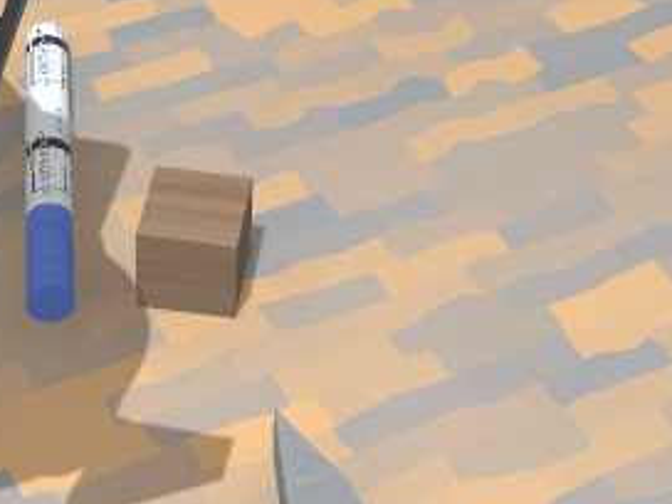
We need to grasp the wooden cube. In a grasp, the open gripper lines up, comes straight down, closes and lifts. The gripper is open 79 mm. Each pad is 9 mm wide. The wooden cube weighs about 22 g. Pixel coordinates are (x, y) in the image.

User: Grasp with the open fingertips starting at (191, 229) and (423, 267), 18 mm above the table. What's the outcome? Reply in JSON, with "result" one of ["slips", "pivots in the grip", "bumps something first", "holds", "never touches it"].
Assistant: {"result": "bumps something first"}
